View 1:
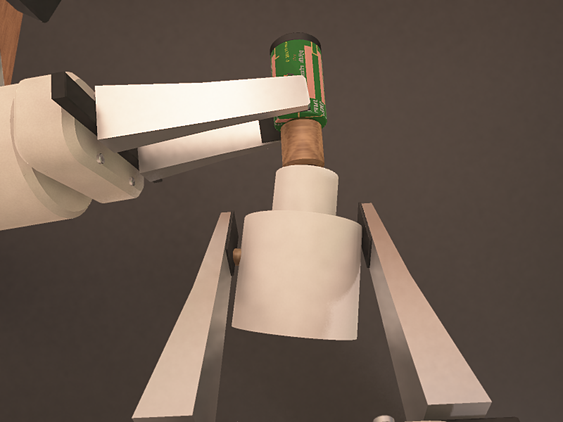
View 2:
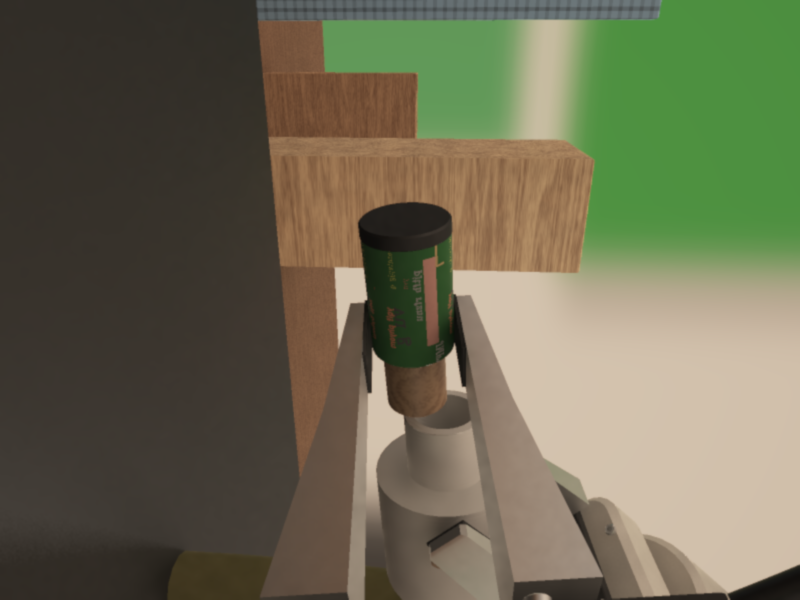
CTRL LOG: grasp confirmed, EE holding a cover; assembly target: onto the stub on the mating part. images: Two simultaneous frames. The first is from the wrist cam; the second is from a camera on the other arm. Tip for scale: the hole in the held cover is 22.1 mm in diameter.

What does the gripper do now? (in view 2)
Tilt the cover's tail end 9 degrees further from the camera, pivoting on its leading end. Shift the cover 9.1 mm to the left and 1.3 mm nearer to the camera. Then guide it straight on.
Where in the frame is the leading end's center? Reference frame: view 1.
(307, 175)
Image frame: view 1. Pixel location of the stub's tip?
(303, 170)
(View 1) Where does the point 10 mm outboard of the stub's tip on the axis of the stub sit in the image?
(305, 189)
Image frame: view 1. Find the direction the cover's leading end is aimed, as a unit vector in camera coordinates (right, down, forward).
[0.10, -0.97, 0.23]
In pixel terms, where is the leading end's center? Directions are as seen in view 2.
(444, 410)
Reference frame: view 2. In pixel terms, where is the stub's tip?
(417, 401)
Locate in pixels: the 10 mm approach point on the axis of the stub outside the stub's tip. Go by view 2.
(419, 423)
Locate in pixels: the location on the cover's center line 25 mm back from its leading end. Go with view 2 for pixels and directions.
(446, 468)
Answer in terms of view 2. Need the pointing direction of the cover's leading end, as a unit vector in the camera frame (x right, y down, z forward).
[-0.07, -0.93, -0.37]
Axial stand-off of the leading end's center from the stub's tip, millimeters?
6.0 mm
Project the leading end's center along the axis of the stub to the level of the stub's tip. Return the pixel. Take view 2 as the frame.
(443, 397)
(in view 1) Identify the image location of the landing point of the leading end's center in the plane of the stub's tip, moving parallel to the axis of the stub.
(306, 163)
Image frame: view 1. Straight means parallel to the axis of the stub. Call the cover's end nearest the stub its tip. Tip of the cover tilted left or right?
Right
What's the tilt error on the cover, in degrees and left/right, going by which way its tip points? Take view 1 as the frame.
9° right
